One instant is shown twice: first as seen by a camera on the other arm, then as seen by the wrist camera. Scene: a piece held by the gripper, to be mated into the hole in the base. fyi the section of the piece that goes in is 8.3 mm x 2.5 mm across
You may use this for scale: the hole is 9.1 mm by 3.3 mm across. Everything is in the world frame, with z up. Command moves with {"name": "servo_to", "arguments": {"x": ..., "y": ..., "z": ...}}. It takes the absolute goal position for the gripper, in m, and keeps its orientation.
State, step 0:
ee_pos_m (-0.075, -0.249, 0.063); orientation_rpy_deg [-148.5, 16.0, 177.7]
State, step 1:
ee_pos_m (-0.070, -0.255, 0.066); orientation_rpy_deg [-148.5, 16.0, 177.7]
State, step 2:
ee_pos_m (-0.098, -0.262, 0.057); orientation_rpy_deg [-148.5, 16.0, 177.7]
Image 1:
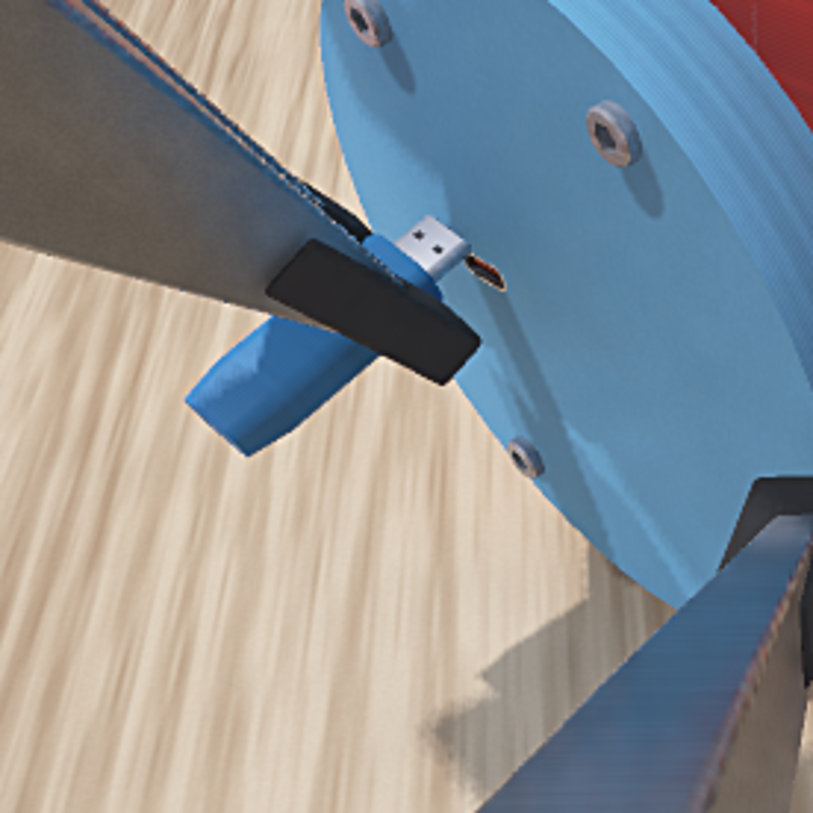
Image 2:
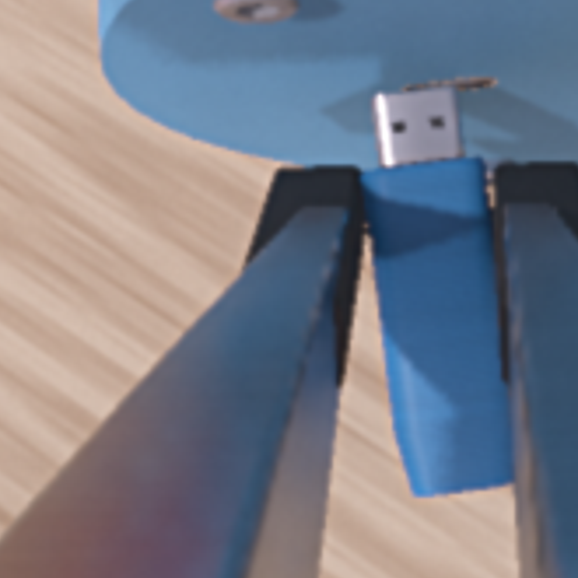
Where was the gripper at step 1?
(-0.070, -0.255, 0.066)
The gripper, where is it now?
(-0.098, -0.262, 0.057)
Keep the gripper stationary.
{"name": "servo_to", "arguments": {"x": -0.098, "y": -0.262, "z": 0.057}}
